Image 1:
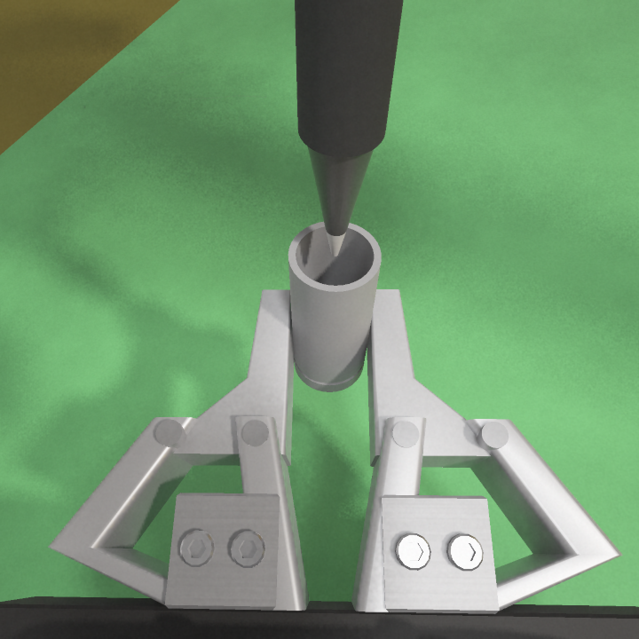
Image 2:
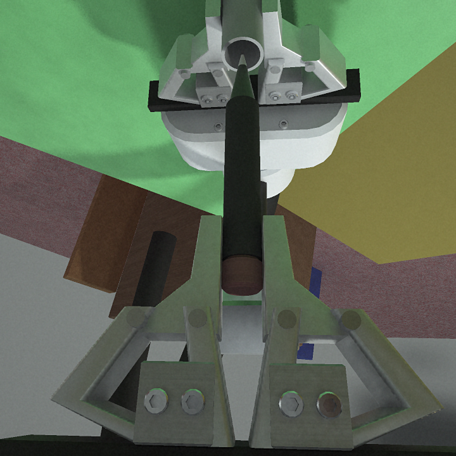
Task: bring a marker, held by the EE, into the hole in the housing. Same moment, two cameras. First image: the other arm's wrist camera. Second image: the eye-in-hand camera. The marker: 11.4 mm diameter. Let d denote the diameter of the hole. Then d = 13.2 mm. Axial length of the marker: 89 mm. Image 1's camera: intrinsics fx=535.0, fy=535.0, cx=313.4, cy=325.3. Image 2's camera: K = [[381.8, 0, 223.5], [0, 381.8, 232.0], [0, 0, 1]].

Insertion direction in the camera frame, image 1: [0.00, 0.55, 0.84]
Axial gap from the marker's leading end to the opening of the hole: 0.1 mm
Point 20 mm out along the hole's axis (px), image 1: (340, 157)
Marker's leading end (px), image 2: (242, 55)
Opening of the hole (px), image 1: (334, 254)
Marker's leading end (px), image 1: (334, 253)
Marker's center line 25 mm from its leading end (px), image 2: (242, 108)
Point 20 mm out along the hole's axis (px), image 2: (242, 97)
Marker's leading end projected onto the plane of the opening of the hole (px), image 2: (242, 55)
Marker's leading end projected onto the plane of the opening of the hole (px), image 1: (334, 254)
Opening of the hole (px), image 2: (242, 55)
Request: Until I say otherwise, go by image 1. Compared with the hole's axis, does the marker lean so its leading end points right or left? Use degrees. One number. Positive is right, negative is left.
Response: 0
